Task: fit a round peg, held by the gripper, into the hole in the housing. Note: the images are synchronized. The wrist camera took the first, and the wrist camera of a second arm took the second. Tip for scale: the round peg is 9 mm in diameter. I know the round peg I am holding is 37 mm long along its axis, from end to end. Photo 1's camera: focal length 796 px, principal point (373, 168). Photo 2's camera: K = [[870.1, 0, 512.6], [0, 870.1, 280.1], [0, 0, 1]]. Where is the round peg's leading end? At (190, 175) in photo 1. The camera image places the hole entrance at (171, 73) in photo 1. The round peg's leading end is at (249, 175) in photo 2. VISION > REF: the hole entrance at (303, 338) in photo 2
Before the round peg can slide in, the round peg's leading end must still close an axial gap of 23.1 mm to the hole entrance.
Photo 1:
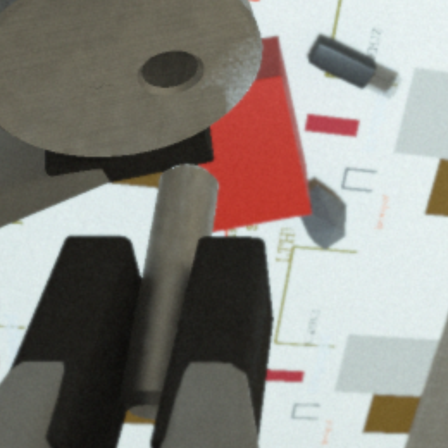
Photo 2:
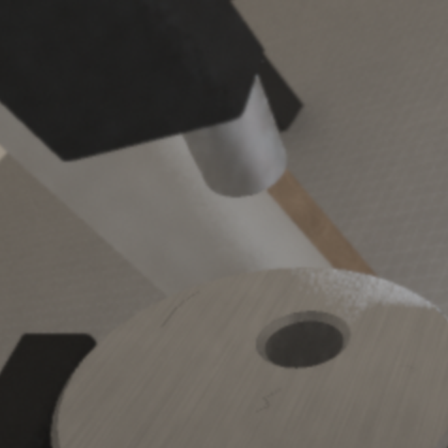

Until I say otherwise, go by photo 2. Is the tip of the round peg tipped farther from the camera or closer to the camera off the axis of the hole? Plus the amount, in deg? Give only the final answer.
farther, 17 deg
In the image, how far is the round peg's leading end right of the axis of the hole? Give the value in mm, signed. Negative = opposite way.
-3.2
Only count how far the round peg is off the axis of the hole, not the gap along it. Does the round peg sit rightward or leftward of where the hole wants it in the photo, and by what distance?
Leftward, 3.2 mm
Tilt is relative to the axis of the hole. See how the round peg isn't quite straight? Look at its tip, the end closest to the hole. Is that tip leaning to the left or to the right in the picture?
Right
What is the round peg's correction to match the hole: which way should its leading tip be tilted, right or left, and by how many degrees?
Left, 10 degrees
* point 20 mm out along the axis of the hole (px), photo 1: (196, 167)
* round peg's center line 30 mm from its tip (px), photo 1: (161, 359)
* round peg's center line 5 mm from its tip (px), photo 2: (235, 142)
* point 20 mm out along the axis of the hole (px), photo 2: (282, 196)
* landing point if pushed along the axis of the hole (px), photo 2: (277, 342)
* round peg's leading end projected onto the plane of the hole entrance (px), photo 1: (161, 64)
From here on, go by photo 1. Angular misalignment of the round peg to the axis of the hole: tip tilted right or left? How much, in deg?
right, 19 deg
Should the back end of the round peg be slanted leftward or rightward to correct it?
It should be slanted rightward.
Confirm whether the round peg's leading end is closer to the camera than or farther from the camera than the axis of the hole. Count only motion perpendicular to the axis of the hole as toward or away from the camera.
closer
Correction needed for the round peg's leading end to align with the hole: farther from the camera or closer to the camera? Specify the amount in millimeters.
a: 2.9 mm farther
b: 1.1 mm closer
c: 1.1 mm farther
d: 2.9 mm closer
a
